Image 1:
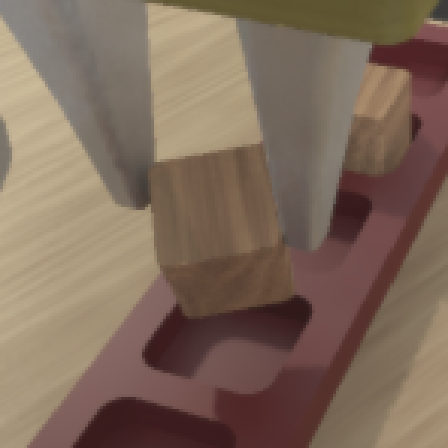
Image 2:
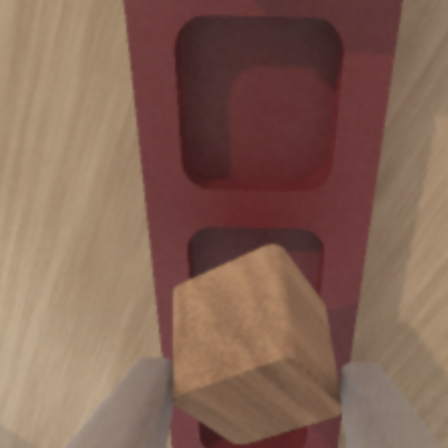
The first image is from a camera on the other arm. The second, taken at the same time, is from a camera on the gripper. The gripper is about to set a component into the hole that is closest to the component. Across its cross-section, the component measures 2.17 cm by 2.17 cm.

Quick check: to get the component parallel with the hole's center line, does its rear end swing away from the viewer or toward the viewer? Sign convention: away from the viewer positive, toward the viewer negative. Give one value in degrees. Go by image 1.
+20

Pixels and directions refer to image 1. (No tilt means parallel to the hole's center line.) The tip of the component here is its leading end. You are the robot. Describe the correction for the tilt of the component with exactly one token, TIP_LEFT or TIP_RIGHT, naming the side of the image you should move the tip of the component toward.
TIP_LEFT

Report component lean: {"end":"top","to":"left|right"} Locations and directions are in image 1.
{"end":"top","to":"left"}

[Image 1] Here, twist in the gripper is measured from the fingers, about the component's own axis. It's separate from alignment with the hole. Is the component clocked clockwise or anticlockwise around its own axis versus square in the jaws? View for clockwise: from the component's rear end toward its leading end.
anticlockwise

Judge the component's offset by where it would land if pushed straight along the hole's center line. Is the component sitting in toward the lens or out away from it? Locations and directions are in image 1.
out

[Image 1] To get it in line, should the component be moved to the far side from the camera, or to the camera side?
To the camera side, 5 mm.

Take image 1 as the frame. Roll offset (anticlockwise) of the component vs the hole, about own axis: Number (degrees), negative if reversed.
+30

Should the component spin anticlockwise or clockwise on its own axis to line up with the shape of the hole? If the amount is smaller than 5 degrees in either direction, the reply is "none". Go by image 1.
clockwise

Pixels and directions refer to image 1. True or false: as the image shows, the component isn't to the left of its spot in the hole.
True

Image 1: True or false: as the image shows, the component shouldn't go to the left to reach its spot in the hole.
False
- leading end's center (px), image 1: (233, 259)
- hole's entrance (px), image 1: (229, 330)
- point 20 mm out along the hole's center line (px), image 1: (219, 256)
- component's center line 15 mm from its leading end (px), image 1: (220, 222)
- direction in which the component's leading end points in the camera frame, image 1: [0.02, 0.53, 0.85]
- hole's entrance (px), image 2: (255, 290)
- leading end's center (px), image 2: (251, 300)
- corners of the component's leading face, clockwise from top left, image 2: (167, 289), (277, 239), (329, 310), (231, 347)
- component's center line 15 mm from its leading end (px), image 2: (257, 368)
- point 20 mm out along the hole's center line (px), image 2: (253, 344)
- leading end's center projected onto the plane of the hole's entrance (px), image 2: (253, 265)
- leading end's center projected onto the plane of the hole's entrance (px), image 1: (240, 310)

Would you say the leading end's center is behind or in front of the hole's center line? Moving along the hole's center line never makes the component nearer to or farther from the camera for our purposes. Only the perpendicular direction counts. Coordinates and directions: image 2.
in front
